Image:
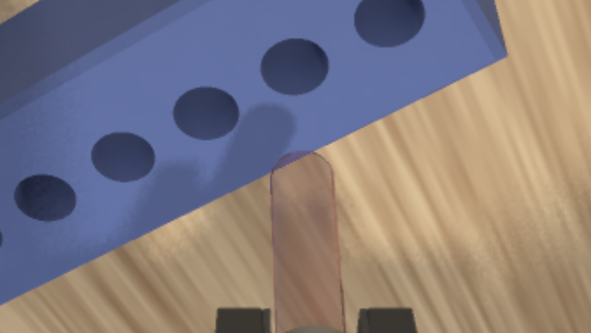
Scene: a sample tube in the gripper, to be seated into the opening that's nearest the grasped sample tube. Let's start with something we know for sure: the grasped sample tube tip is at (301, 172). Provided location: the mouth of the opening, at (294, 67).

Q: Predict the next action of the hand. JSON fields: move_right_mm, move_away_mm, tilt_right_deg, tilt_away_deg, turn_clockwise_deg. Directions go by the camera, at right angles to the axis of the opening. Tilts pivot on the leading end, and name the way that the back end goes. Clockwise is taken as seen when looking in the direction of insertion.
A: {"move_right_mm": 0.0, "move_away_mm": 0.0, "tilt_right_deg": 0, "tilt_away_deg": 0, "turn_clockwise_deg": 0}
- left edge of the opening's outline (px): (260, 70)
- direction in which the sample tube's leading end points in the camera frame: [0.01, -0.77, 0.64]
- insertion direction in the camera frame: [0.00, -0.77, 0.64]
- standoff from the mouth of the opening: 23.2 mm
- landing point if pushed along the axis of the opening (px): (294, 67)
